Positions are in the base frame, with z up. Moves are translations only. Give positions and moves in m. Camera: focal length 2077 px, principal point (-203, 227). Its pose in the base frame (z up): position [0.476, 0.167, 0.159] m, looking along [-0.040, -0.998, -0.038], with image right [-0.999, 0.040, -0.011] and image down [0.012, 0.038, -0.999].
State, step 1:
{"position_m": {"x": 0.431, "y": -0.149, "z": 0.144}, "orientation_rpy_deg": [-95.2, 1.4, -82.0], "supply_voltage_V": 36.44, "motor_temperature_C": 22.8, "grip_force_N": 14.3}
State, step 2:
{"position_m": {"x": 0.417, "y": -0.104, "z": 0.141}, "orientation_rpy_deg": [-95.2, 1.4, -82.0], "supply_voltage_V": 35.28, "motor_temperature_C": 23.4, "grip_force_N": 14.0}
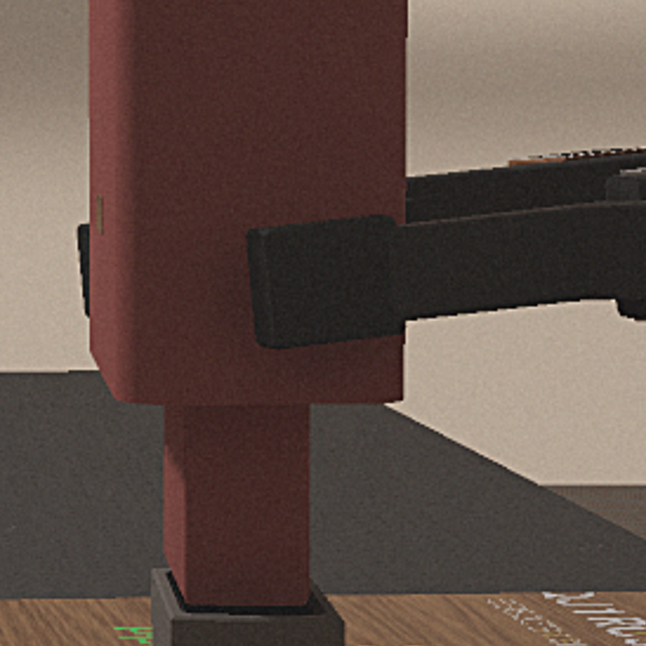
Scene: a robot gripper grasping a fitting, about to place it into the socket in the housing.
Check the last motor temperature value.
23.4 C
